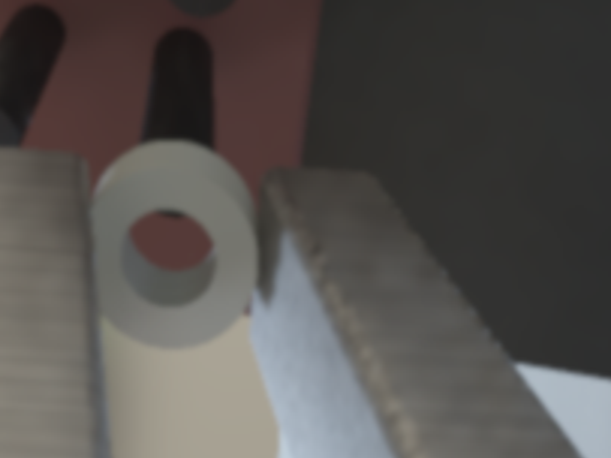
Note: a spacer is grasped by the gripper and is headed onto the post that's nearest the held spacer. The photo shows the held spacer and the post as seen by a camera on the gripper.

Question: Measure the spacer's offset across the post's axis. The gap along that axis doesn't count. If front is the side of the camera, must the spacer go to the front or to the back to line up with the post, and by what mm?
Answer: To the front, 4.2 mm.
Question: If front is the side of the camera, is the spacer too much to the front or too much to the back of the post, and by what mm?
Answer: Too much to the back, 4.2 mm.
